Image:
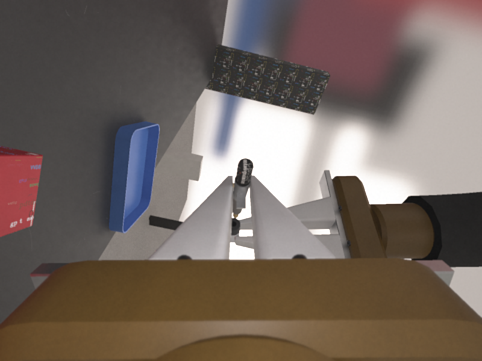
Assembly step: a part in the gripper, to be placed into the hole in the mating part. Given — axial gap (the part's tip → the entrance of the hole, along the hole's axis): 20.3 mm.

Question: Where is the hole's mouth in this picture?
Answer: (233, 224)
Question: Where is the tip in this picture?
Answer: (235, 215)
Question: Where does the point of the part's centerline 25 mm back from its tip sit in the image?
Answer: (238, 201)
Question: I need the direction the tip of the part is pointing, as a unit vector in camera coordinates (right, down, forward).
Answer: [-0.10, 0.52, 0.85]
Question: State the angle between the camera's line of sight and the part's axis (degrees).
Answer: 24
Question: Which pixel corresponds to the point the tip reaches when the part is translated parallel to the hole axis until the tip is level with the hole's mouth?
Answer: (235, 225)
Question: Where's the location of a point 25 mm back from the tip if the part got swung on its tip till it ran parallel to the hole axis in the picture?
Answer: (236, 200)
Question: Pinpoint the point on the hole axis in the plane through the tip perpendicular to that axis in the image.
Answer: (233, 214)
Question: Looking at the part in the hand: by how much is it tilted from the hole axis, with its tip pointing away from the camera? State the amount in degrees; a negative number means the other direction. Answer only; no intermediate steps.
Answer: 2
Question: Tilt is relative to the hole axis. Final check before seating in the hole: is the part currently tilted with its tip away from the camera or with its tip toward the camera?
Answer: It is tilted with its tip 2° away from the camera.
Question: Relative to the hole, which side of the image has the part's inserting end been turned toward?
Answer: Left
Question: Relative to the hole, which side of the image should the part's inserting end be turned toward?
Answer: Right
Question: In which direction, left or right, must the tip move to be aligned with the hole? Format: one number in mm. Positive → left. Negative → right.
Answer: 1.6
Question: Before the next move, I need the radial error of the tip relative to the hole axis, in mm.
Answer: 1.9
